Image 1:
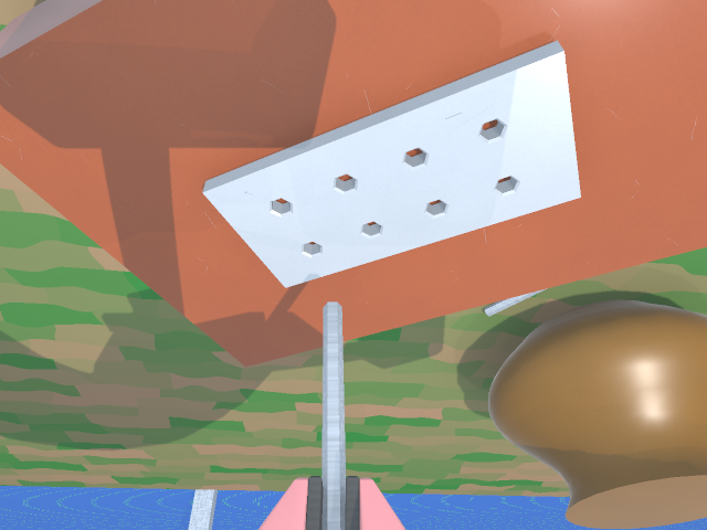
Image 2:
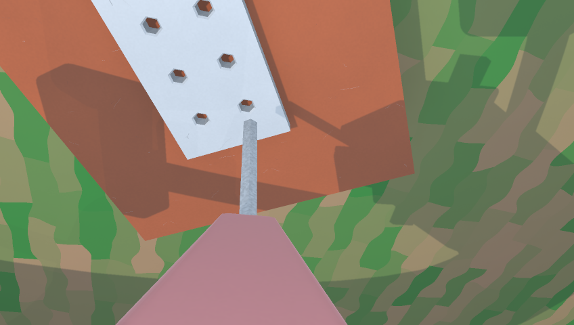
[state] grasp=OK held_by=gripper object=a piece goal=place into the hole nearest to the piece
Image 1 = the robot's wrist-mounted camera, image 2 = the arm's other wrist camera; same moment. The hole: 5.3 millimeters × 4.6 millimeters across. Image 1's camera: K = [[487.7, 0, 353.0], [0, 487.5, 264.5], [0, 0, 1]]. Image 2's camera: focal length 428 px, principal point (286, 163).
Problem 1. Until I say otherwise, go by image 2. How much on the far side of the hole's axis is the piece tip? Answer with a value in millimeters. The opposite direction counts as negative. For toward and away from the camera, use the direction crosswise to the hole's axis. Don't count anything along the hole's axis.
-5.7
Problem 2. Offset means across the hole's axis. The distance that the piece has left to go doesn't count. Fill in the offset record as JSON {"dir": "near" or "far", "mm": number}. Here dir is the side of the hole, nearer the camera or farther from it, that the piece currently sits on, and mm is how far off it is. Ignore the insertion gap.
{"dir": "near", "mm": 5.7}
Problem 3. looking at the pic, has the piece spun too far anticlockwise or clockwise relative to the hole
clockwise
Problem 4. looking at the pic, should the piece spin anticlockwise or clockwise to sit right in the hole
anticlockwise
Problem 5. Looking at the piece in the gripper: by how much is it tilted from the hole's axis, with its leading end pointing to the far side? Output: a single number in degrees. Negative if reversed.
1
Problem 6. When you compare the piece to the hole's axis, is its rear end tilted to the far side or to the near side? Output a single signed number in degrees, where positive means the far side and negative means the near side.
-1
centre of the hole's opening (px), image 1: (311, 249)
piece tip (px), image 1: (332, 306)
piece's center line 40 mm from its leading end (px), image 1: (333, 470)
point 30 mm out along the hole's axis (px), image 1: (307, 343)
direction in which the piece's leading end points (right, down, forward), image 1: [-0.03, -0.74, 0.67]
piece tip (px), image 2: (250, 124)
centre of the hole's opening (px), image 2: (246, 106)
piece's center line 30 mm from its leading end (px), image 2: (248, 194)
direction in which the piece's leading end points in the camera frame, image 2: [-0.05, -0.64, 0.77]
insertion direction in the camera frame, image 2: [-0.05, -0.65, 0.76]
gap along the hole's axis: 18.4 mm
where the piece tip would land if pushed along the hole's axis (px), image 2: (250, 92)
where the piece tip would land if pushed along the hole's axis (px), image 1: (333, 252)
